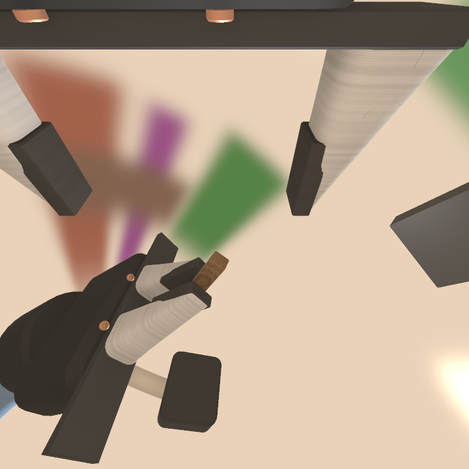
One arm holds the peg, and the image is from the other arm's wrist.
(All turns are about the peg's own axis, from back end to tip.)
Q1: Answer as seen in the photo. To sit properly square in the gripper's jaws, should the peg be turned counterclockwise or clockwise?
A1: Counterclockwise
